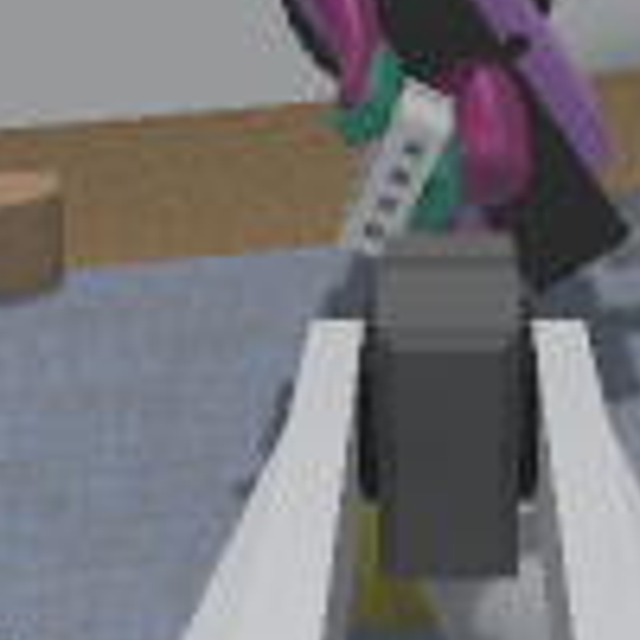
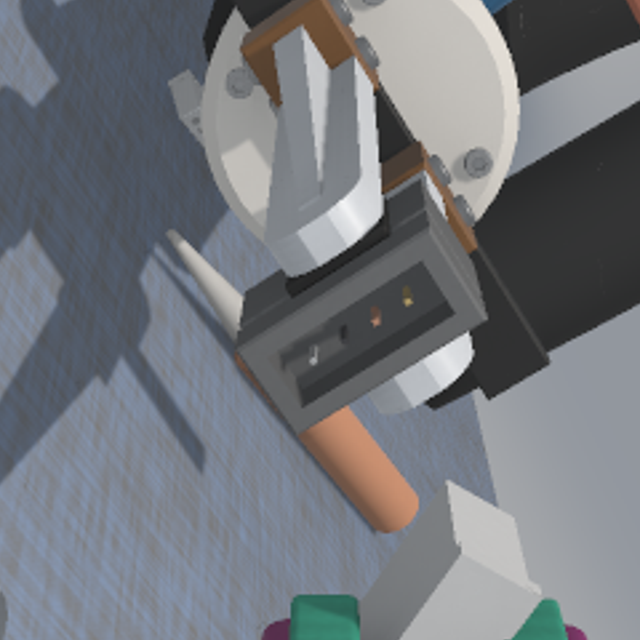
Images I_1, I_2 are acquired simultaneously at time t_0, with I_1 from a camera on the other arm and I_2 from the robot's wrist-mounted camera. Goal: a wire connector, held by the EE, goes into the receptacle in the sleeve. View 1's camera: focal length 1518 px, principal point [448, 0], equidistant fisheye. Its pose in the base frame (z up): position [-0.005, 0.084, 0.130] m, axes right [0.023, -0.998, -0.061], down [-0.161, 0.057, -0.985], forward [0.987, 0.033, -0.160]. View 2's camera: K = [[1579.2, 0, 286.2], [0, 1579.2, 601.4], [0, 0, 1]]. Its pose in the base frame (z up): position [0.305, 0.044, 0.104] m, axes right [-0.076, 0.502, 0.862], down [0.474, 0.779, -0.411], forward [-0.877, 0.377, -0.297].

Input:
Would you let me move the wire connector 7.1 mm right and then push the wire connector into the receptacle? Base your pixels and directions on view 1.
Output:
Not yet. Twist the wire connector 26 degrees clockwise, as seen from its back end. Then make that move, and push it straight in.

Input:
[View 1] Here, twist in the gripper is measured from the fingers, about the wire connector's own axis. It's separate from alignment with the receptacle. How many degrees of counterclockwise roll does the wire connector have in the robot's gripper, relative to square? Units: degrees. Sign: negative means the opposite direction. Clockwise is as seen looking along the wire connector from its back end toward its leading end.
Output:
-30
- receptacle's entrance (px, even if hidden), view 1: [448, 351]
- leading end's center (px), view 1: [393, 190]
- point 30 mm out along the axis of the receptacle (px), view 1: [448, 245]
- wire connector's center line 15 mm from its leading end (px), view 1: [397, 155]
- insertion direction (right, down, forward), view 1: [0.00, 0.20, -0.98]
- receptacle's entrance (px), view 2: [360, 336]
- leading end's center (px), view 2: [415, 587]
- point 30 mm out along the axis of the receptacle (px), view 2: [364, 438]
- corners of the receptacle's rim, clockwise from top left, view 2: [266, 357], [421, 260], [455, 314], [302, 408]
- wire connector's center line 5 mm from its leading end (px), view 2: [417, 615]
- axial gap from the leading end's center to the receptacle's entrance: 49.3 mm
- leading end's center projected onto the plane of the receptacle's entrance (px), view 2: [396, 384]
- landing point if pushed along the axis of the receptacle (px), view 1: [377, 347]
